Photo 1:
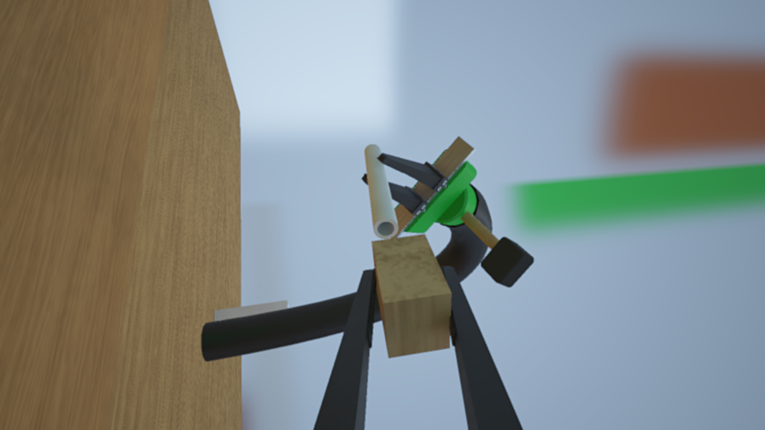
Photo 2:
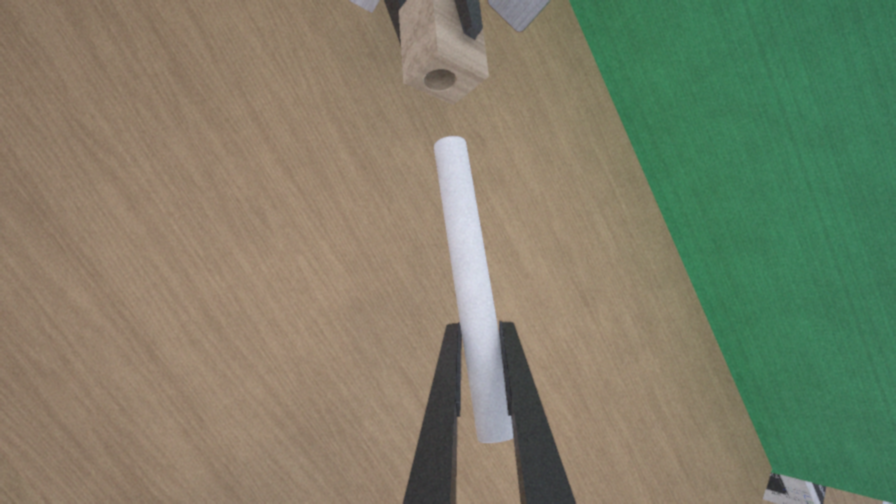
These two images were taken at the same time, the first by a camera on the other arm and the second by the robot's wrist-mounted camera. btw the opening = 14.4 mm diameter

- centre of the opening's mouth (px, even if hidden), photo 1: [397, 266]
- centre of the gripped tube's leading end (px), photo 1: [385, 228]
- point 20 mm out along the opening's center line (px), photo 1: [391, 244]
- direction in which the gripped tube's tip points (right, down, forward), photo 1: [0.09, 0.52, -0.85]
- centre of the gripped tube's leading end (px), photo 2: [449, 145]
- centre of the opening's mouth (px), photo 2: [439, 81]
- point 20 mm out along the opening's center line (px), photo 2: [443, 120]
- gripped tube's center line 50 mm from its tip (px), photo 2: [467, 254]
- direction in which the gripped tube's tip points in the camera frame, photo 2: [-0.14, -0.96, 0.25]
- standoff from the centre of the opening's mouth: 30.4 mm
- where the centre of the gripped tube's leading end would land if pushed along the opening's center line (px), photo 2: [444, 85]
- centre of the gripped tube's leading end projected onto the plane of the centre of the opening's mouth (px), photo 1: [394, 261]
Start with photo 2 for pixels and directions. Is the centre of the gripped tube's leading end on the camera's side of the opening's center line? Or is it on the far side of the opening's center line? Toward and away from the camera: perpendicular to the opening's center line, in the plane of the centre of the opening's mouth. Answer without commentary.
far side
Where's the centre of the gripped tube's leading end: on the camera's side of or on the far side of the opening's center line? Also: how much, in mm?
far side, 3.5 mm
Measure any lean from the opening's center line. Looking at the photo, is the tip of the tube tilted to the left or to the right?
To the left.
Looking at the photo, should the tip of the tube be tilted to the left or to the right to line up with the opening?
To the right.
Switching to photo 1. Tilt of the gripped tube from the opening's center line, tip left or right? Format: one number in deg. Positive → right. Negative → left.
-3
